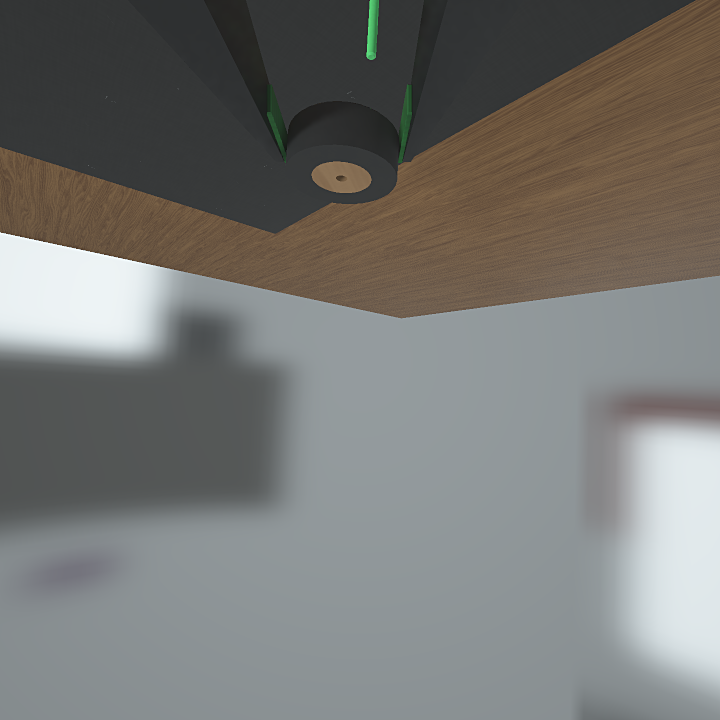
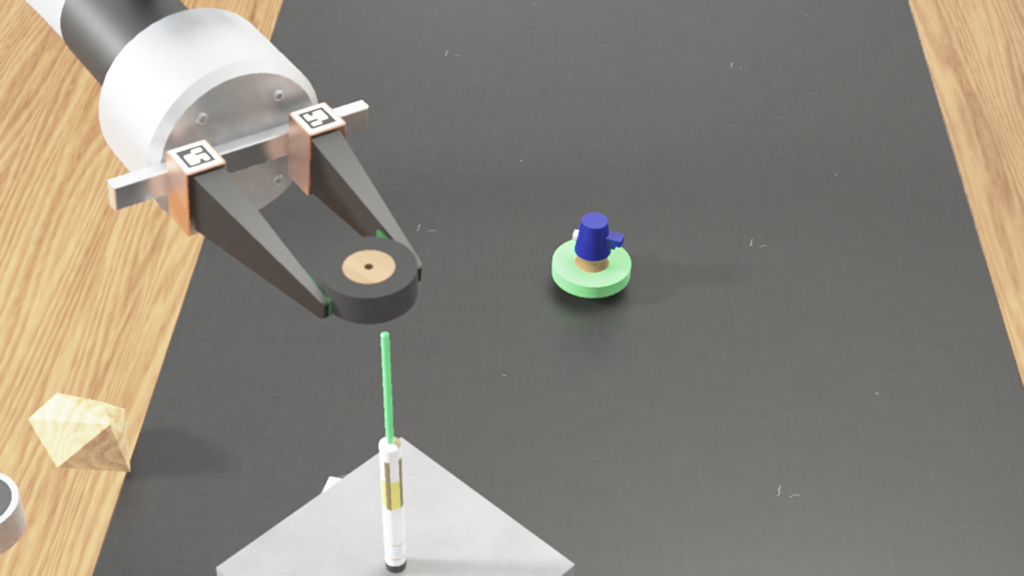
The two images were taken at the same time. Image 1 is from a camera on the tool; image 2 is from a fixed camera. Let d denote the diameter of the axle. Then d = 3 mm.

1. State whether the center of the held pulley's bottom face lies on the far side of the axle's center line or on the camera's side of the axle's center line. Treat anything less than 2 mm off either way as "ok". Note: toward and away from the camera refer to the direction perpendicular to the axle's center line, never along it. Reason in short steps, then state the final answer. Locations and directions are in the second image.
The second image: leading end at (370, 294), axle at (385, 333)
The first image: leading end at (344, 138), axle at (371, 57)
Let g be the gap along the axis, d the offset away from the second image's camera, and s the offset to the right in the second image
s ≈ -4.7 mm
In the second image it looks 14.9 mm out along the axis: 0.75 g + 0.67 d = 14.9
In the first image it looks 21.3 mm out along the axis: 0.75 g - 0.57 d + 0.33 s = 21.3
Solving: g = 25.6 mm, d = -6.4 mm
Answer: camera's side
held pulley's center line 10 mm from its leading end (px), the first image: (342, 168)
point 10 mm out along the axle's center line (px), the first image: (369, 87)
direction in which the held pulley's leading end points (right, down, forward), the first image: [0.06, -1.00, 0.06]
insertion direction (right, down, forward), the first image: [0.06, -1.00, 0.07]
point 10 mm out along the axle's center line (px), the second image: (384, 314)
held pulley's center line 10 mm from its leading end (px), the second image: (369, 273)
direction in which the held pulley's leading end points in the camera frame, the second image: [-0.02, 0.76, 0.64]
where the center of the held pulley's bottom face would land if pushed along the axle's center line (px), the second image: (373, 345)
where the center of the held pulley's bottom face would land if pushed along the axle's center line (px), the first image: (348, 63)
